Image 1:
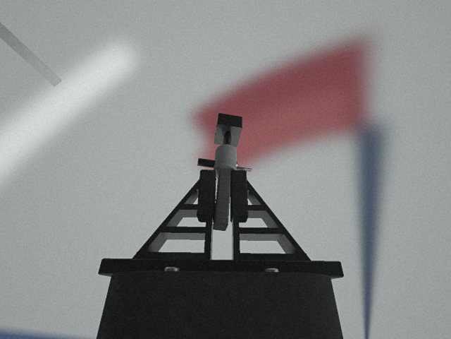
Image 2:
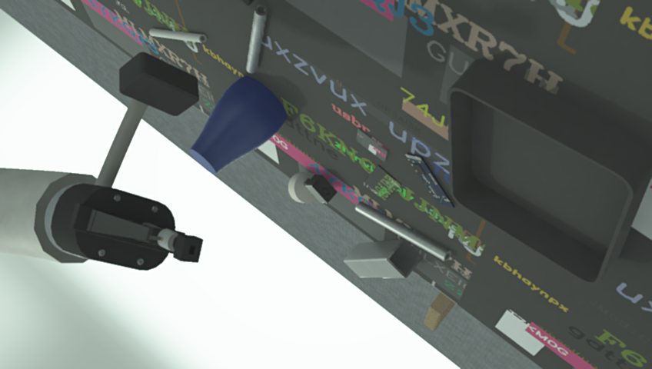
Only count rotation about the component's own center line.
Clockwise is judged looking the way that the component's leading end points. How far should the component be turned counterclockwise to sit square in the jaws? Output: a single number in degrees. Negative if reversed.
8
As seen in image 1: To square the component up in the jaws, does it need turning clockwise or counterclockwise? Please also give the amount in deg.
Counterclockwise, 8°
